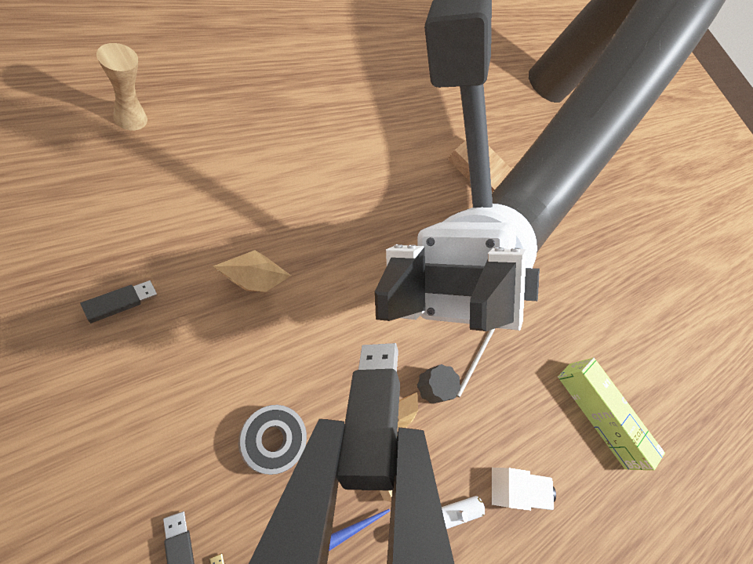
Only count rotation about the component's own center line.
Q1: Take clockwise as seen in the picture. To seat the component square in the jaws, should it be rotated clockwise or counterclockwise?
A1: Clockwise

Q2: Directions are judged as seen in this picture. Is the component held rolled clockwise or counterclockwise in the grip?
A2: Counterclockwise

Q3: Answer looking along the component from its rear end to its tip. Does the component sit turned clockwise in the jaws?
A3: No
